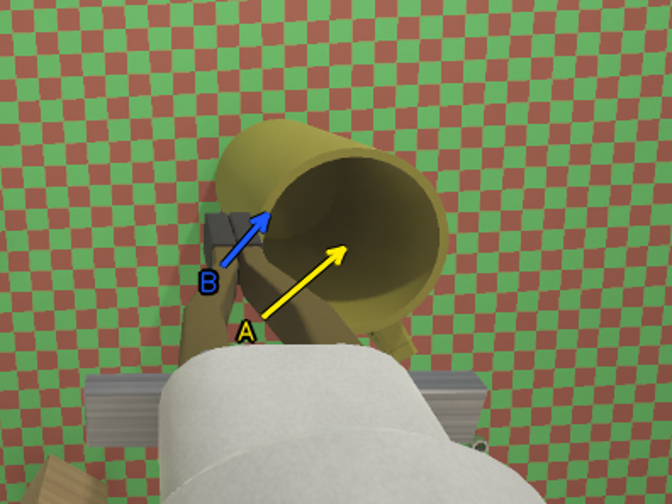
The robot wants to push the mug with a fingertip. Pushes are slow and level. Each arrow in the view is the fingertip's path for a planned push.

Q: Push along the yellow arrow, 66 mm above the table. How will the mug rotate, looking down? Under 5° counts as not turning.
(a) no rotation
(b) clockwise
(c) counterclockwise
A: c
